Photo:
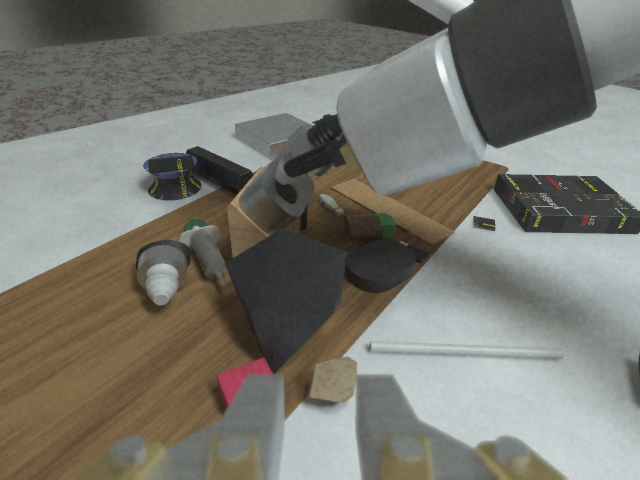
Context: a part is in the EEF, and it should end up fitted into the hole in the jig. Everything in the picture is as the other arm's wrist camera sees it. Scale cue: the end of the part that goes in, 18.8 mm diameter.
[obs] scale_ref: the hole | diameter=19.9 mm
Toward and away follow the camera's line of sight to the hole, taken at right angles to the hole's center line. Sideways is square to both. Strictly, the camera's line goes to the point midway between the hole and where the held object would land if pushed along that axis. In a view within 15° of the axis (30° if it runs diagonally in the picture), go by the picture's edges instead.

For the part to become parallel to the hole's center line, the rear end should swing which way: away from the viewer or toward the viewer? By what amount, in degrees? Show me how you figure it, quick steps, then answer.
If it were straight, the part would be seen about 58° from end-on
It's seen about 66° from end-on
Its rear end leans 66 - 58 = 8° away from the viewer, so its tip points toward the viewer
Answer: toward, 8°
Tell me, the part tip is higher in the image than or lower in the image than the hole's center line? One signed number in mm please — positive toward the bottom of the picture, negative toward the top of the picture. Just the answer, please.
-9.1
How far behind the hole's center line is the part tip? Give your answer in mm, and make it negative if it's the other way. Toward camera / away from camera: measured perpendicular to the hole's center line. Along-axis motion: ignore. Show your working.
Tip at (279, 179), hole at (287, 190)
Gap along the axis ≈ 2.8 mm
Pushed straight in, it lands at (277, 181)
Its miss has a component of 1.1 px toward the viewer
Scale that way ≈ 0.76 px/mm
Offset = 1.1 / 0.76 = 1.4 mm
Answer: -1.4
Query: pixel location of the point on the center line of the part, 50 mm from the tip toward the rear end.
(333, 131)
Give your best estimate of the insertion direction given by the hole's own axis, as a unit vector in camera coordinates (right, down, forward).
[-0.68, 0.50, 0.54]
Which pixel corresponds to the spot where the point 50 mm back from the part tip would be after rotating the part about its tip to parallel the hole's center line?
(330, 133)
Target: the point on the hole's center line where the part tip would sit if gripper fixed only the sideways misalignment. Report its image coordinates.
(289, 188)
